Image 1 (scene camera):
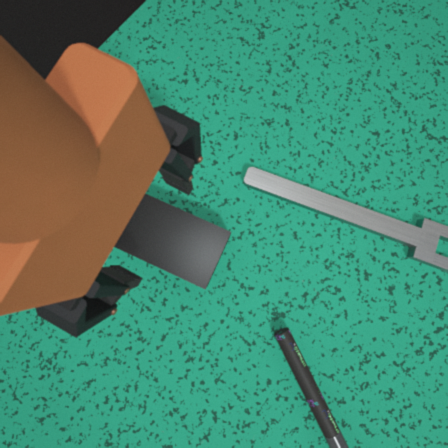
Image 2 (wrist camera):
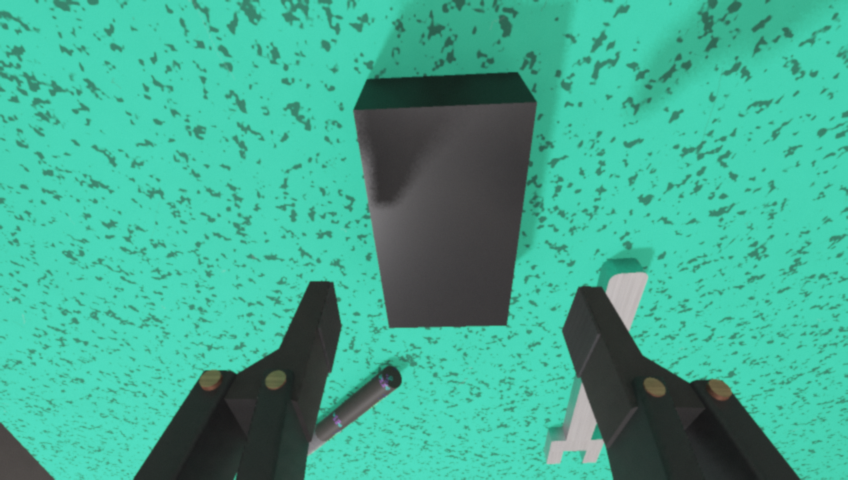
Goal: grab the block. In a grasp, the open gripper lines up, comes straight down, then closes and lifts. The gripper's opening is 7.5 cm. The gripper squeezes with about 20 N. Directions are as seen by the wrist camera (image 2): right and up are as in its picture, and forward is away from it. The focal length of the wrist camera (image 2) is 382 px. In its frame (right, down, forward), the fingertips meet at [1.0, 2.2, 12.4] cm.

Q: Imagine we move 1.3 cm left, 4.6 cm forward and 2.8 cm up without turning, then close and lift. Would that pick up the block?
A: No

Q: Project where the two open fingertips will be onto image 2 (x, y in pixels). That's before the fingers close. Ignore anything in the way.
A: [332, 223] and [500, 226]

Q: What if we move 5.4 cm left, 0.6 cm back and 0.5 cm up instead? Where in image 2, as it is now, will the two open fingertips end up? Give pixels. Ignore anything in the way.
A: [157, 291] and [400, 295]

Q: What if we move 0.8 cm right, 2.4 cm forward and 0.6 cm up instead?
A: [371, 280] and [565, 284]

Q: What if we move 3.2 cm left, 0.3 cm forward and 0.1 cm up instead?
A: [243, 299] and [468, 303]

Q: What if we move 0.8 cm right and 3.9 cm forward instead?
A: [377, 289] and [553, 293]

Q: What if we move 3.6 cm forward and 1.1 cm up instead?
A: [357, 265] and [536, 268]

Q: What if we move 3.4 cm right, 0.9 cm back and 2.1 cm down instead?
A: [445, 381] and [694, 386]

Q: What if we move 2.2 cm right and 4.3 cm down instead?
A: [406, 437] and [637, 441]

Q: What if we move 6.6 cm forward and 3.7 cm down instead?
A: [367, 356] and [518, 359]
